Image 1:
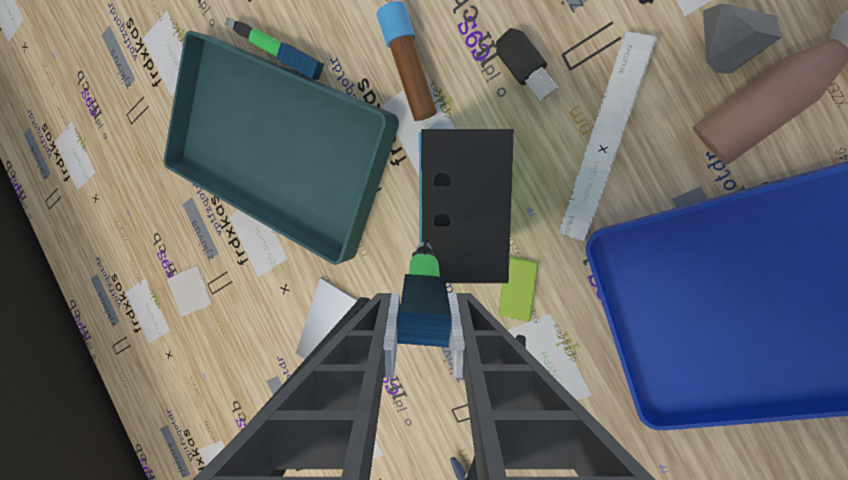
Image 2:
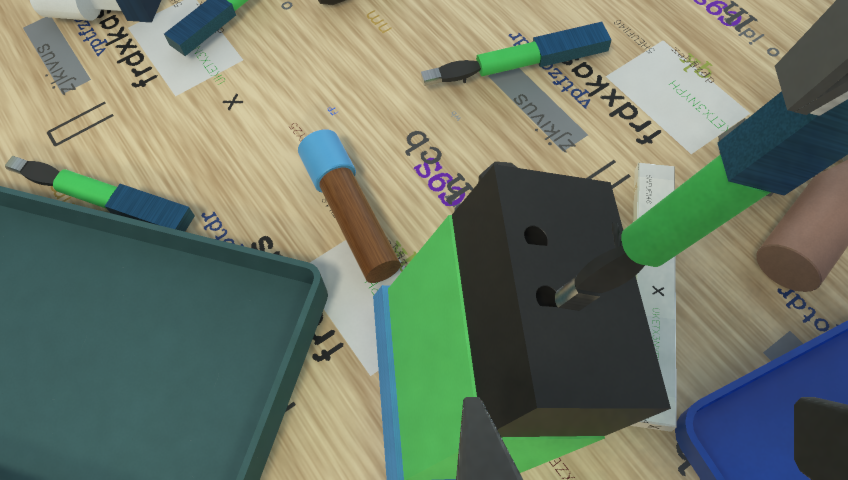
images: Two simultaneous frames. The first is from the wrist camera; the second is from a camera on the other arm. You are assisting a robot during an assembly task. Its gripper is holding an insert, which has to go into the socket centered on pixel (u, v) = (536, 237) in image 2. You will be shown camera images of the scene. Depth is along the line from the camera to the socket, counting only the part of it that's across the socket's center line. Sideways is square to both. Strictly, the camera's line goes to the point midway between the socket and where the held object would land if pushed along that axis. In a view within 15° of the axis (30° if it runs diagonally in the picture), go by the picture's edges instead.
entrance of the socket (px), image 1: (442, 181)
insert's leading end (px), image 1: (423, 250)
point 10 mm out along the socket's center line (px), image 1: (443, 182)
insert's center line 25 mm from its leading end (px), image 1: (423, 263)
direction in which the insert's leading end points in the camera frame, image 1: [0.00, -0.18, 0.98]
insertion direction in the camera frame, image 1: [0.00, -0.18, 0.98]
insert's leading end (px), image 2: (567, 301)
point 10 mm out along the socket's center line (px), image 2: (555, 219)
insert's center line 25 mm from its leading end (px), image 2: (634, 252)
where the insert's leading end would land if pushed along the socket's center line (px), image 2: (527, 330)
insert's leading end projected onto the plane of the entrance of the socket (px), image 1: (423, 241)

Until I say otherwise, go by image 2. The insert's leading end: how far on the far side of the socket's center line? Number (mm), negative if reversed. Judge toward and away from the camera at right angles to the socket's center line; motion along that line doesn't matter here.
-23

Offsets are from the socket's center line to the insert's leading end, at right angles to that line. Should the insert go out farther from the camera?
Yes

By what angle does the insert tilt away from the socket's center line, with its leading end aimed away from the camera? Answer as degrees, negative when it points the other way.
-0.2

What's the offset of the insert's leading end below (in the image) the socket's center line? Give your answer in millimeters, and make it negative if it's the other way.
+17

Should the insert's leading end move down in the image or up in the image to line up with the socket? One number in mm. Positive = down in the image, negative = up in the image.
-17
